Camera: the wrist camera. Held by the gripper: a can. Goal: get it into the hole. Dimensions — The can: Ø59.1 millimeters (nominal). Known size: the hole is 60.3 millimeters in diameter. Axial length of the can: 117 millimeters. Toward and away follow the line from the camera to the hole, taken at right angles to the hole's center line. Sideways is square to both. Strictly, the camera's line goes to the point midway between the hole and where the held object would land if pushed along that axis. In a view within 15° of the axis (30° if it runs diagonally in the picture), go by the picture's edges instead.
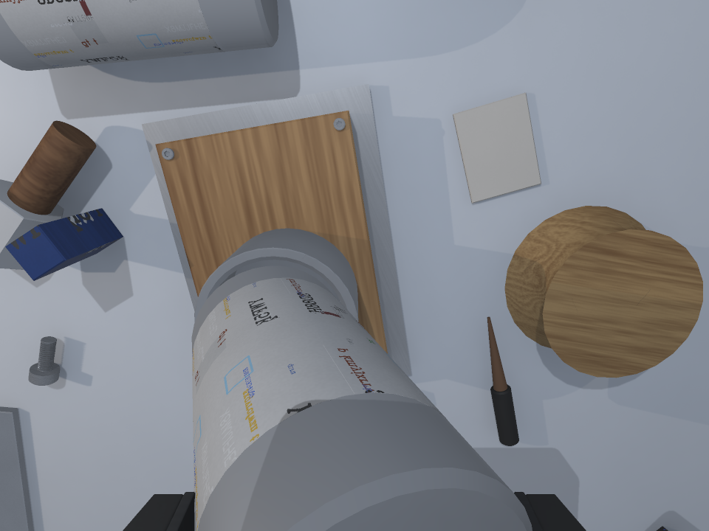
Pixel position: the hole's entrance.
(276,327)

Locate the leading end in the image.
(270,335)

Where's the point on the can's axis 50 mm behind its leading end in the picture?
(298,404)

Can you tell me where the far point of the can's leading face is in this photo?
(247,395)

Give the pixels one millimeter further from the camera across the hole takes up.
2.1

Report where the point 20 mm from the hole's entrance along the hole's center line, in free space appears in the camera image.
(267,348)

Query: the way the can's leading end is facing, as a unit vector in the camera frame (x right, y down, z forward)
[-0.34, -0.27, 0.90]

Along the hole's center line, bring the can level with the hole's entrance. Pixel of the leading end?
(276,320)

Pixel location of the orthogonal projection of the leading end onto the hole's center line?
(269,343)

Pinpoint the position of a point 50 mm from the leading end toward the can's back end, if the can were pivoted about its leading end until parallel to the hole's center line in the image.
(238,408)

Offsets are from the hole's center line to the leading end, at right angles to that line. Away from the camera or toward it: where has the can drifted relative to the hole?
Toward it

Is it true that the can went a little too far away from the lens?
No

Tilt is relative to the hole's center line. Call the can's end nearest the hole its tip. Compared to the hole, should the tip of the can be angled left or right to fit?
Right.
